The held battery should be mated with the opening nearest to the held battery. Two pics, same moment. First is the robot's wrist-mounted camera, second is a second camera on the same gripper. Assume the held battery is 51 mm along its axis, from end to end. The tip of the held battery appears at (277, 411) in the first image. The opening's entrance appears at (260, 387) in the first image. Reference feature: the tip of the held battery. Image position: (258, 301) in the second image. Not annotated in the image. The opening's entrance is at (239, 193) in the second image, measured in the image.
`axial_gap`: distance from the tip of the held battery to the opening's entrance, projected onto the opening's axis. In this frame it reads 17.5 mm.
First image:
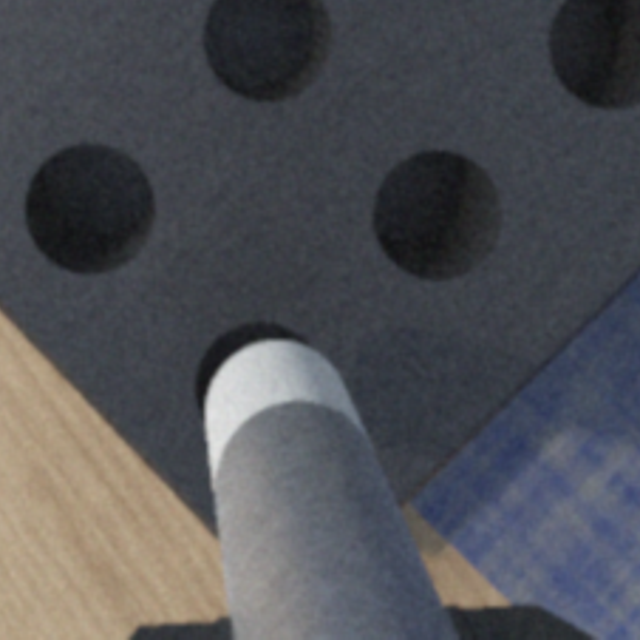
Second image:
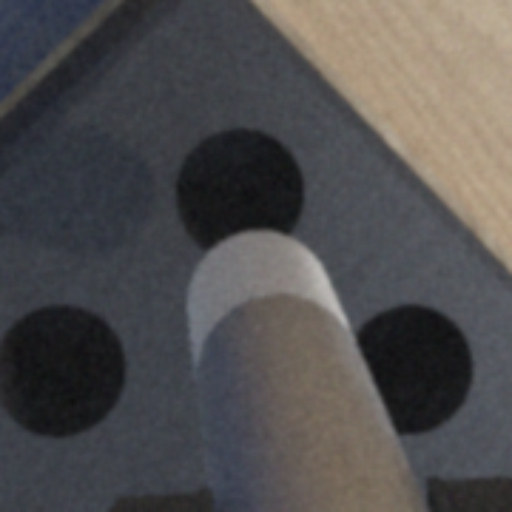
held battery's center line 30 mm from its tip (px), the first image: (327, 593)
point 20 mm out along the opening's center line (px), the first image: (277, 471)
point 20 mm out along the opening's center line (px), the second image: (264, 263)
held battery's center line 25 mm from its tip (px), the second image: (298, 449)
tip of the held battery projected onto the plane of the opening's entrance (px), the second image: (238, 234)
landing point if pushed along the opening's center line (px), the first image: (262, 347)
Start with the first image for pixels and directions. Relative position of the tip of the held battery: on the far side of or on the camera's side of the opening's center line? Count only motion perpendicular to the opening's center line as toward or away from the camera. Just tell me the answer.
camera's side
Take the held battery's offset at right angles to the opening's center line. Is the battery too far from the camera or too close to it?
Too close to the camera, by 4.6 mm.
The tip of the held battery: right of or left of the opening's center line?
right
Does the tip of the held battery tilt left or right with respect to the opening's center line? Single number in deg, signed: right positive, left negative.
-1
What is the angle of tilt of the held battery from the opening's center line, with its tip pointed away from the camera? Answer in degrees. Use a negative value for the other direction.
0
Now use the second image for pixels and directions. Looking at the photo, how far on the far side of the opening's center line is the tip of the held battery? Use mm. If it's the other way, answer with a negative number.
+4.5
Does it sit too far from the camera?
Yes.
